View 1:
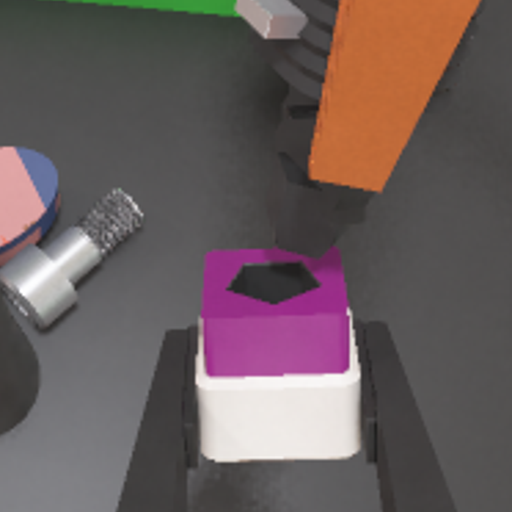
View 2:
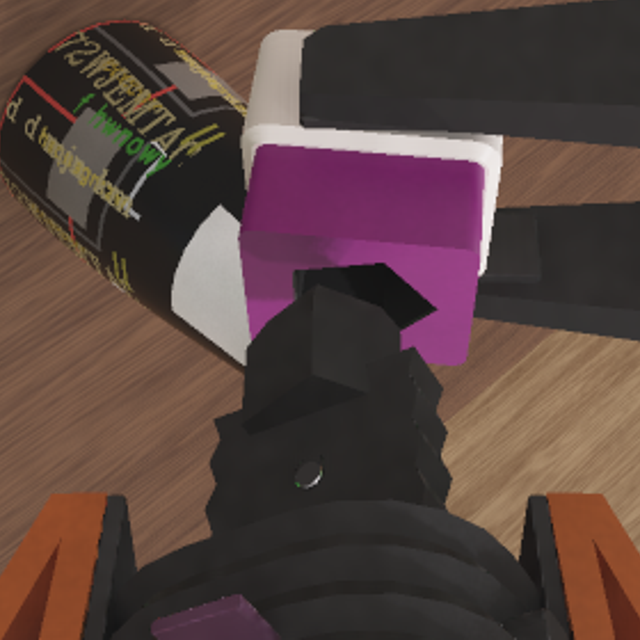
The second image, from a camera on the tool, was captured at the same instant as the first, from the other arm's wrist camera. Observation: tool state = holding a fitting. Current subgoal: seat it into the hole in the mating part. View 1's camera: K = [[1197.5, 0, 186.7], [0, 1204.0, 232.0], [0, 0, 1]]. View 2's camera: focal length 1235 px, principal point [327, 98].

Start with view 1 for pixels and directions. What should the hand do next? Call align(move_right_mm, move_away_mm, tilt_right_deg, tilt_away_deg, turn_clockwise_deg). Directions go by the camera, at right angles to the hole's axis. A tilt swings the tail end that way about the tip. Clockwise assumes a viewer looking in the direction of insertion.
align(-4.4, -2.2, -15, 7, 28)
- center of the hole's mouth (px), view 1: [273, 280]
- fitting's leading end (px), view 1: [301, 239]
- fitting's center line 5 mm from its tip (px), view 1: [309, 210]
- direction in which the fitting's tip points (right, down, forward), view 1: [-0.18, 0.83, 0.53]
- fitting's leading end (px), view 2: [327, 327]
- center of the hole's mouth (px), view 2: [357, 302]
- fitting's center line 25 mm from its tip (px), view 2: [327, 582]
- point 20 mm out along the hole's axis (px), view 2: [333, 510]
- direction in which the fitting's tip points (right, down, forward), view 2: [0.00, -0.57, 0.82]
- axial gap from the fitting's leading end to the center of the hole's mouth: 5.4 mm
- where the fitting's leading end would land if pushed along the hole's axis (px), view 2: [334, 274]
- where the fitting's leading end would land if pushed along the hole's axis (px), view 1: [302, 272]
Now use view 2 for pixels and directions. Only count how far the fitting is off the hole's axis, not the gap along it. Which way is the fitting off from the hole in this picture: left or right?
left
